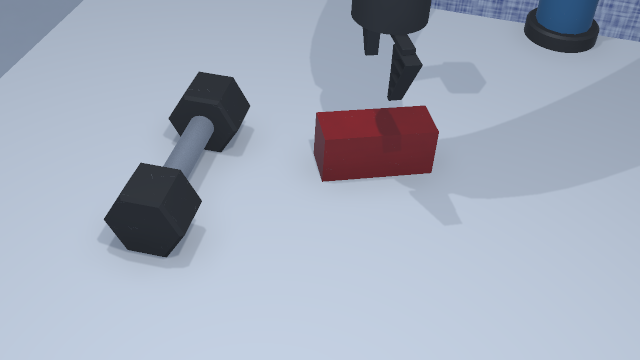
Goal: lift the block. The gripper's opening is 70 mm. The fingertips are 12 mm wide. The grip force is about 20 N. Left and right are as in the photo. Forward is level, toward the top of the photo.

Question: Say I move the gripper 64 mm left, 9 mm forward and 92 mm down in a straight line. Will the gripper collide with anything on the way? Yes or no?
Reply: Yes
